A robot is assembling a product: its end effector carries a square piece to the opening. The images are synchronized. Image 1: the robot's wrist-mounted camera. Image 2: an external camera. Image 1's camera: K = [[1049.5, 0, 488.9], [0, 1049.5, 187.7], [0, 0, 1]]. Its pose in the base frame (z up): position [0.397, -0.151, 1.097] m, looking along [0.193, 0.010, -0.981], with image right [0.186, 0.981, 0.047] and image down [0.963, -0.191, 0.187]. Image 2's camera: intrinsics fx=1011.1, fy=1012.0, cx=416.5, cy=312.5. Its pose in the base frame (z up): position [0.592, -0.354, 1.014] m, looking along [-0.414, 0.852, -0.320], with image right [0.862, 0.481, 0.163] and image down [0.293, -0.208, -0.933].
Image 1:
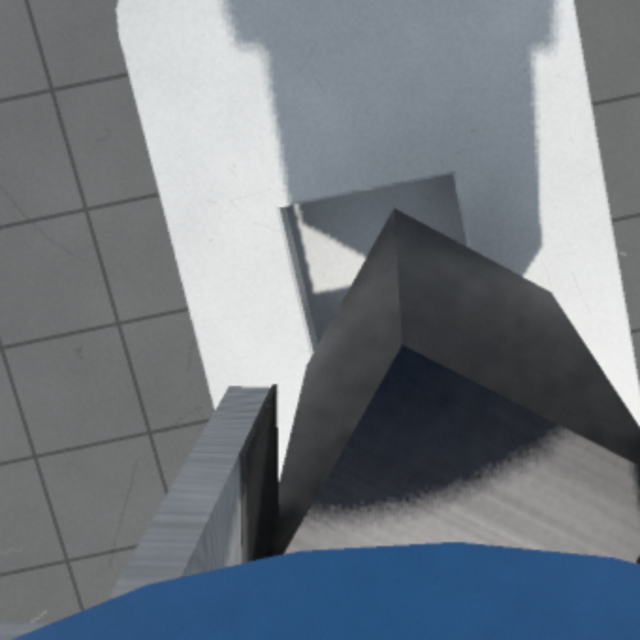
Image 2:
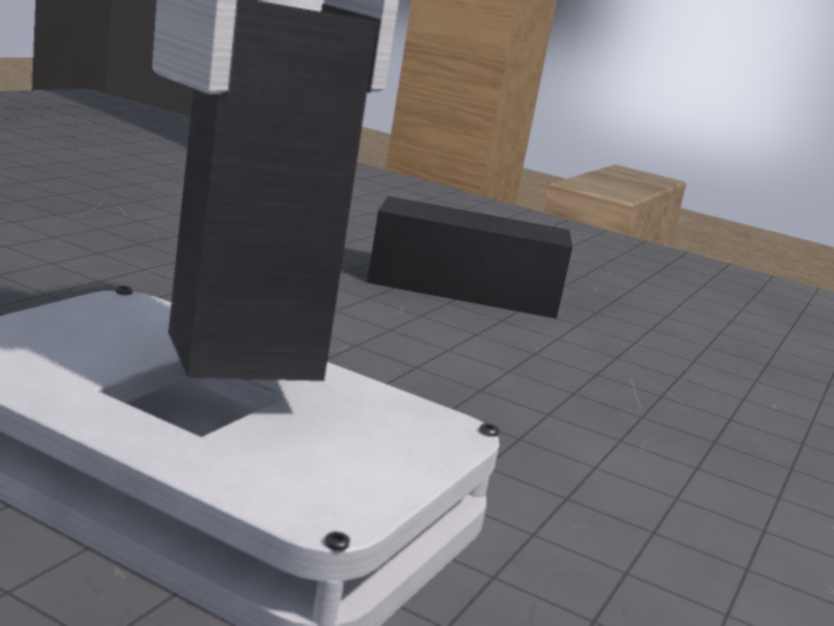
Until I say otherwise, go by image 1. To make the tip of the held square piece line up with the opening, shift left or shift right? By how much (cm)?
left, 0.9 cm
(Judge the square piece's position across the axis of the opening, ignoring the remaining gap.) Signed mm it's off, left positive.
-9 mm
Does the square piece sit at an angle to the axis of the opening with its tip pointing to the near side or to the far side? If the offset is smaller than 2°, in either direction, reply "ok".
far side
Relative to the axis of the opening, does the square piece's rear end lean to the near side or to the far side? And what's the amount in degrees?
near side, 3°
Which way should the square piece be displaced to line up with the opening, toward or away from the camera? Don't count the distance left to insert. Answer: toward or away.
toward
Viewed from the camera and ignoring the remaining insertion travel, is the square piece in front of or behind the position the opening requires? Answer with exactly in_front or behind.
behind
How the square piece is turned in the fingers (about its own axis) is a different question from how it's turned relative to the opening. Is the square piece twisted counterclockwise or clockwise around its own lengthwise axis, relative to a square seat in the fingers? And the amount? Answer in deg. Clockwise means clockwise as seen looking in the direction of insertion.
clockwise, 28°
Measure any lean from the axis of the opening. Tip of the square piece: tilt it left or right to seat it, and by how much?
Right by 3°
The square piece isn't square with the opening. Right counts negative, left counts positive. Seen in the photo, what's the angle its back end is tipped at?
-3°
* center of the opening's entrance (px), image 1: (384, 275)
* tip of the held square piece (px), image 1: (429, 328)
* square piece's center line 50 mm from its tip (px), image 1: (446, 431)
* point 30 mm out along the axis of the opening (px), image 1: (374, 325)
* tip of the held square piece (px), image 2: (243, 356)
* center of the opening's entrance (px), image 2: (193, 392)
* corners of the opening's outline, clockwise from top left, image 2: (95, 389), (187, 355), (286, 395), (201, 435)
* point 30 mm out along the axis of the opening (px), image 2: (205, 277)
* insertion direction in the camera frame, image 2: [-0.16, 0.93, 0.32]
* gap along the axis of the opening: 1.1 cm
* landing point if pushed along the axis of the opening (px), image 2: (239, 395)
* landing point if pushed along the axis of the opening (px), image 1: (430, 310)
